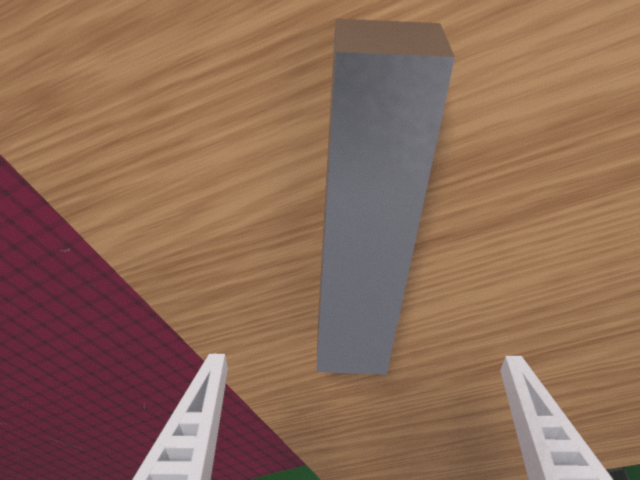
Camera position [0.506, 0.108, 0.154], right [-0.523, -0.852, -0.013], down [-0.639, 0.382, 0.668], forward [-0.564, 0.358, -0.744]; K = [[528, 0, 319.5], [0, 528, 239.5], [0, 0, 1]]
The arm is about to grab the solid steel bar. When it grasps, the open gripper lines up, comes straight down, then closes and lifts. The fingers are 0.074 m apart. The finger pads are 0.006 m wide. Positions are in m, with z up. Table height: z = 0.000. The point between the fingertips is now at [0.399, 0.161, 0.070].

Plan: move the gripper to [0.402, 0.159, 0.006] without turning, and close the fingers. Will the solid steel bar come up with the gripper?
Yes.
